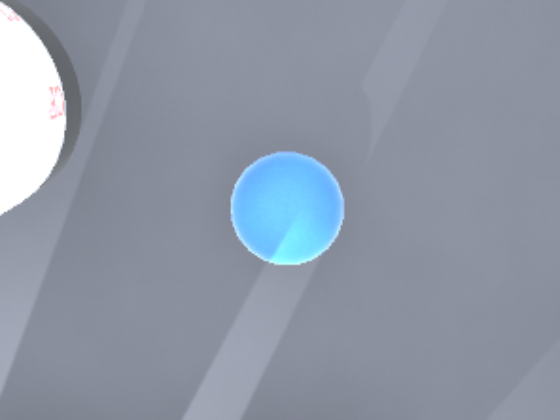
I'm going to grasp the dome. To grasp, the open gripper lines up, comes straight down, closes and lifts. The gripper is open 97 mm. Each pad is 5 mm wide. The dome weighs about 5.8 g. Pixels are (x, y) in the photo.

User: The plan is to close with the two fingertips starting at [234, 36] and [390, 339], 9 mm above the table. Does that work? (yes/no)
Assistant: no
